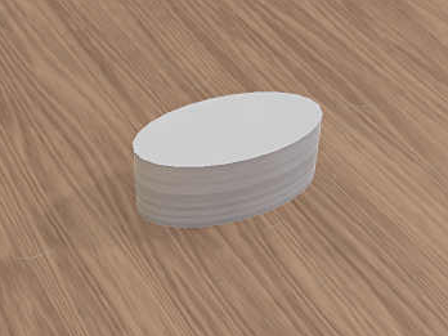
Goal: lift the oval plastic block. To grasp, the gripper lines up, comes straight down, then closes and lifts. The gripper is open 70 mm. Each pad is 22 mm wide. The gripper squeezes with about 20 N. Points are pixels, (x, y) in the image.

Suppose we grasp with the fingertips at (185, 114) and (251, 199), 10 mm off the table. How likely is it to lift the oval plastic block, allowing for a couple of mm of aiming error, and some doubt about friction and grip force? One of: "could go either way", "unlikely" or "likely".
could go either way
